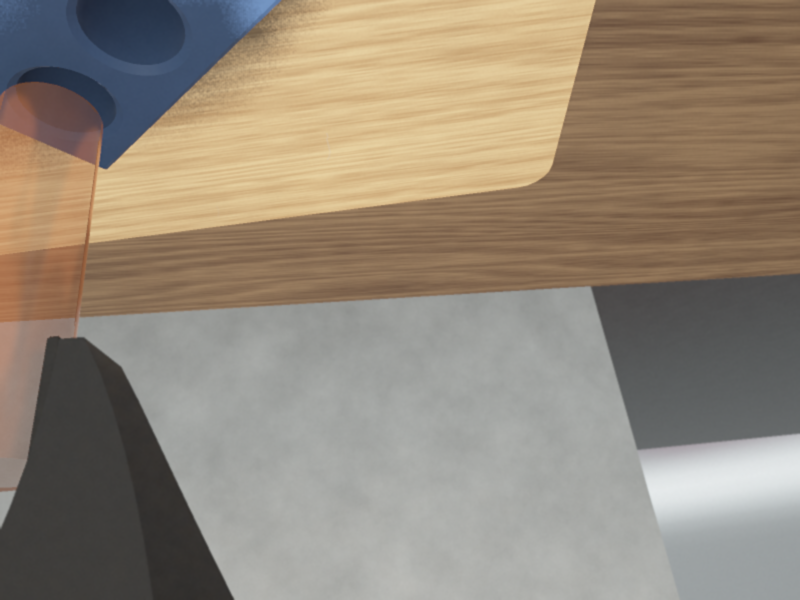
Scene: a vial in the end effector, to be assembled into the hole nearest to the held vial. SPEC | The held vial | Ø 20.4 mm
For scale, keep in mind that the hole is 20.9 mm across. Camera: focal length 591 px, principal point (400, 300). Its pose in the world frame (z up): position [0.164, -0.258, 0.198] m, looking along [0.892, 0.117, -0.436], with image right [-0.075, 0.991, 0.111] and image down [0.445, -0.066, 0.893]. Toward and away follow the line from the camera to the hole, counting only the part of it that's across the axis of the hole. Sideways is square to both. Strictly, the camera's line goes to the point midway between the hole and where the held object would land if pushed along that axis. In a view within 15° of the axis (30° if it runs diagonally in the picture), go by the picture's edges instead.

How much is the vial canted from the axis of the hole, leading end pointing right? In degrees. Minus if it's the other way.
0

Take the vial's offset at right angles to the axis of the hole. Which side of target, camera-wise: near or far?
Near.

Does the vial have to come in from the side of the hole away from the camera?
No

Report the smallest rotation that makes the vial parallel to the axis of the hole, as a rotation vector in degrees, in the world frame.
[2, 3, 0]

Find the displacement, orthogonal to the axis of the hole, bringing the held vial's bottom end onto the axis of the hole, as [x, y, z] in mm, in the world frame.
[4.7, 0.1, 0.0]

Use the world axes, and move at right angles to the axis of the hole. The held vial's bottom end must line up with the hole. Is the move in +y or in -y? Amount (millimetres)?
+y, 0.1 mm

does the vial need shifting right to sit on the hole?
yes

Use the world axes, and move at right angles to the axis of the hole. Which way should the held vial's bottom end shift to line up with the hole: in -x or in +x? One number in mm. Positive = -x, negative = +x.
-4.7

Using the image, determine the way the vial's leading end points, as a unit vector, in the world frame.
[0.06, -0.04, -1.00]

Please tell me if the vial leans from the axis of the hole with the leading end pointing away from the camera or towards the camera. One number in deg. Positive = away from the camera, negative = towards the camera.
+4

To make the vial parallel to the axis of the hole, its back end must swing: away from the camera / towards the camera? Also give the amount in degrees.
Away, 4°

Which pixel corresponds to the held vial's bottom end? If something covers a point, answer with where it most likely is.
(52, 116)

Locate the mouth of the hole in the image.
(66, 106)

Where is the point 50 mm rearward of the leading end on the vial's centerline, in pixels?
(16, 311)

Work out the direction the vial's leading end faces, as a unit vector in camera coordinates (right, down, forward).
[-0.15, -0.86, 0.48]

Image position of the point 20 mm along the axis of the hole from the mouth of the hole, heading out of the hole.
(54, 174)

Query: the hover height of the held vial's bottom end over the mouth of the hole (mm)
7.4 mm

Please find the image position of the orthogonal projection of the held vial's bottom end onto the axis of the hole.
(62, 131)

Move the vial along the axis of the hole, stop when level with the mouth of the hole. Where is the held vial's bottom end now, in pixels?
(57, 91)

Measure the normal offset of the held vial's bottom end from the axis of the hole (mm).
4.7 mm

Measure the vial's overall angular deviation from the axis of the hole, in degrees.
4°
